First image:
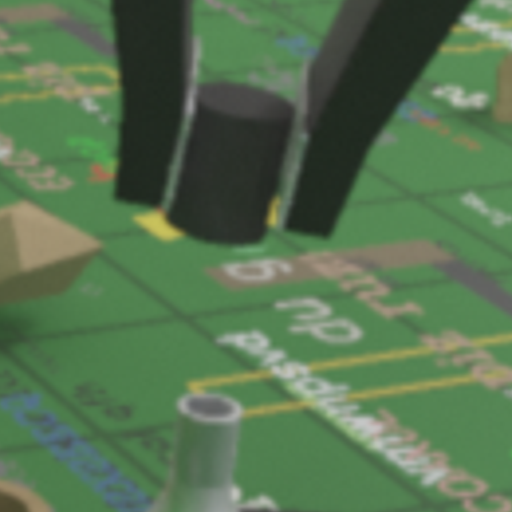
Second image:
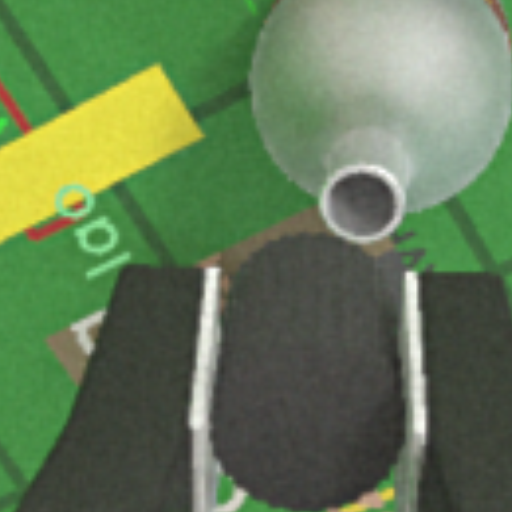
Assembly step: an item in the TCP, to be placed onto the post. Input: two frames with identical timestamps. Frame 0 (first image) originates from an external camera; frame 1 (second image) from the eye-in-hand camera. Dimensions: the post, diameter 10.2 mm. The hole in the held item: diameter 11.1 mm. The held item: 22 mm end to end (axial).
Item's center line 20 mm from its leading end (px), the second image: (307, 420)

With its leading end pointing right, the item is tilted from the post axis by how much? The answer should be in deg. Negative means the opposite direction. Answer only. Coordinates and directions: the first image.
-5
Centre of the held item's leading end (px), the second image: (310, 308)
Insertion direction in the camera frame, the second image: [0.07, -0.35, 0.93]
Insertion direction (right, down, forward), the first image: [-0.03, 0.90, 0.44]
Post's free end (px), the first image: (210, 406)
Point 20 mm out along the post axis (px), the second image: (348, 281)

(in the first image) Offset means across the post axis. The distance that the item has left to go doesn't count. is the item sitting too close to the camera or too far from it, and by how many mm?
too far from the camera, 2.2 mm

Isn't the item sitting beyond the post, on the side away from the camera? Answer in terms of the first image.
Yes
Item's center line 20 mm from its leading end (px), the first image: (241, 109)
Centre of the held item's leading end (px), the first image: (214, 225)
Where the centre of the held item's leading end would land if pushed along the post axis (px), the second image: (337, 185)
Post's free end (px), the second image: (361, 204)
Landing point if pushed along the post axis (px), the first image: (191, 398)
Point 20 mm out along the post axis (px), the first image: (224, 295)
